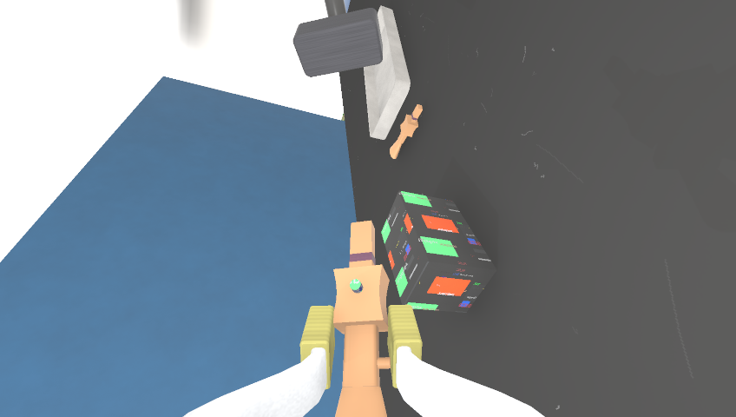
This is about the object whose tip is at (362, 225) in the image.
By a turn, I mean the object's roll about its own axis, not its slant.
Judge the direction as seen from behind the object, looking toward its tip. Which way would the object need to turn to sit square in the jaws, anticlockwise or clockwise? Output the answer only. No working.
clockwise
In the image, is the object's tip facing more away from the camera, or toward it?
away
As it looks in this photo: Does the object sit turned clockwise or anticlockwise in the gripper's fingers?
anticlockwise
